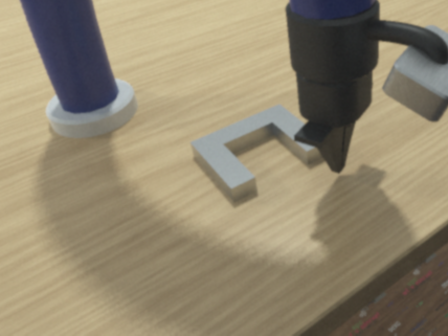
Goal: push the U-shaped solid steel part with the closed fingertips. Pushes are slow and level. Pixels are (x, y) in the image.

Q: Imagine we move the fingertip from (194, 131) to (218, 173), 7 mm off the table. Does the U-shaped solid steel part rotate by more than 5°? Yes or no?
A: Yes
